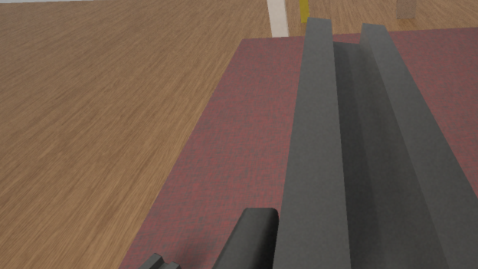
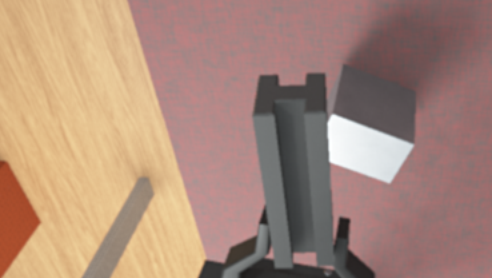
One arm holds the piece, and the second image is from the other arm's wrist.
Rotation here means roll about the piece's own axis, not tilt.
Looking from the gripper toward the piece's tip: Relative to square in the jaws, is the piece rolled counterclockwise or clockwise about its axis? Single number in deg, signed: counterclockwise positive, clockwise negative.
-9
